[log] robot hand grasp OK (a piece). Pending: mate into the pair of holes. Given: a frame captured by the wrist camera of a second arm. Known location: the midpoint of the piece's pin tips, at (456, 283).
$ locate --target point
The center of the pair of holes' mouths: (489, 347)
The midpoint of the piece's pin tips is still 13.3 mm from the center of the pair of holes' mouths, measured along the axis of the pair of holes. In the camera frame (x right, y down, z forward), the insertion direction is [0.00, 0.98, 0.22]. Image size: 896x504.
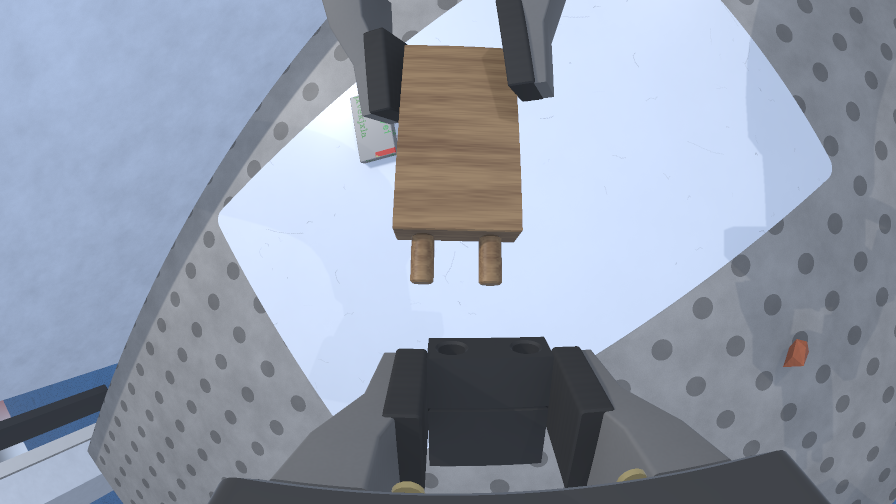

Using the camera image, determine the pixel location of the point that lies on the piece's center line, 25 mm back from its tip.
(457, 203)

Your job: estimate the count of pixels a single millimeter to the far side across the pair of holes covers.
1.6

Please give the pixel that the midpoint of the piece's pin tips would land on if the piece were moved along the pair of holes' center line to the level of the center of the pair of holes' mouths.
(455, 325)

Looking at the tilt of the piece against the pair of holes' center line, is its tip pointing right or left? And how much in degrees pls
0.4° right

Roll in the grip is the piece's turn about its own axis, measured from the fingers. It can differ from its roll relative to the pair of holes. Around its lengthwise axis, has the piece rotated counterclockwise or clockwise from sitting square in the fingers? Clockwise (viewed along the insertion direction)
Counterclockwise

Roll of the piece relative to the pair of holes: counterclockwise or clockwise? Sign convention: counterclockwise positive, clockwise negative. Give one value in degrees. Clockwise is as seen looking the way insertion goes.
1.2

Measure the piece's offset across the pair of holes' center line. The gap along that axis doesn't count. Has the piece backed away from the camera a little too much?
Yes

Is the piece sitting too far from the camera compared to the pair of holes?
Yes

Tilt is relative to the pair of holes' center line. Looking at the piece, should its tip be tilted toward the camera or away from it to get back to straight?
away

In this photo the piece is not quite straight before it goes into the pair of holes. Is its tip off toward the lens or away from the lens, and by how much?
Toward the lens, 24.8°
